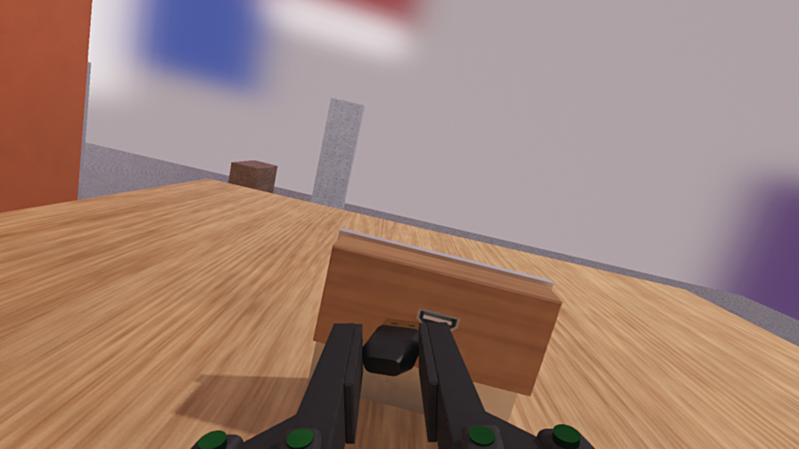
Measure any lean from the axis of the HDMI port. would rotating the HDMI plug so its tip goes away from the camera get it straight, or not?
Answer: no

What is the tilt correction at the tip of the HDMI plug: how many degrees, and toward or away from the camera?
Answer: 1.9° toward the camera

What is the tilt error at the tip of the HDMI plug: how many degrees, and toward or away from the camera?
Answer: 1.9° away from the camera

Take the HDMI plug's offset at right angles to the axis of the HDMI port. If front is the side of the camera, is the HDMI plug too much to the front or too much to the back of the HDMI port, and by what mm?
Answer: Too much to the front, 3.2 mm.

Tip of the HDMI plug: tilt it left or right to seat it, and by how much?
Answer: Left by 9.9°

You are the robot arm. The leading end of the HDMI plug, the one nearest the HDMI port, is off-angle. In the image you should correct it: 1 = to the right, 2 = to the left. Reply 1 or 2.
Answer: 2

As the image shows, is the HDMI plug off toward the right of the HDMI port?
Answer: No

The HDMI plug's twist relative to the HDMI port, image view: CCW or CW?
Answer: CCW
